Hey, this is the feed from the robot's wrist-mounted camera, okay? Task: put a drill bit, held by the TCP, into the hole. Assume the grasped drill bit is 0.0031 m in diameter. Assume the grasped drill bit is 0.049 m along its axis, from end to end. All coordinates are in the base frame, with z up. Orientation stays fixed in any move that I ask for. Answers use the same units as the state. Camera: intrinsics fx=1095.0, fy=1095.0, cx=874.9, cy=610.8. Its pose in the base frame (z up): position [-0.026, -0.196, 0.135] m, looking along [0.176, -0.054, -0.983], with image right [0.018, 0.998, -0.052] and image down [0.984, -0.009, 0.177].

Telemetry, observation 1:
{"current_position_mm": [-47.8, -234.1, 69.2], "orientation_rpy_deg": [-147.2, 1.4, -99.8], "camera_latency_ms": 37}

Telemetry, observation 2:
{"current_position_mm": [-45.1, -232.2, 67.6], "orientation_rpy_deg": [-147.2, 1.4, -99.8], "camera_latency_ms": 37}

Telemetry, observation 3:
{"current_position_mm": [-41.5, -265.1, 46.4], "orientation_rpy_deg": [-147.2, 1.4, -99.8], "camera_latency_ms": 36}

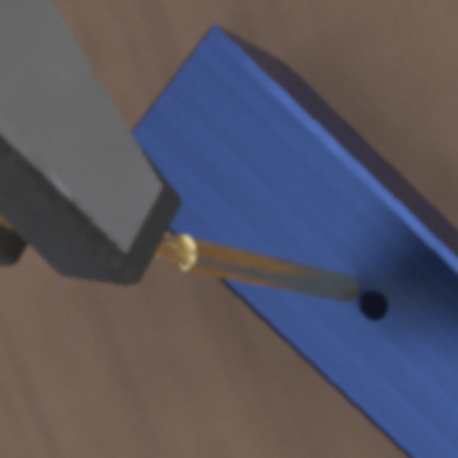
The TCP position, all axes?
[-41.5, -265.1, 46.4]
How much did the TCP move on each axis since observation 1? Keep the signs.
[6.3, -31.0, -22.8]
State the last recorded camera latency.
36 ms
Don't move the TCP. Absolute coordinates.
[-41.5, -265.1, 46.4]
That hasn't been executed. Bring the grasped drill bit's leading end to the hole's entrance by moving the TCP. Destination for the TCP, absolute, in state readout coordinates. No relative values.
[-39.8, -262.7, 46.0]
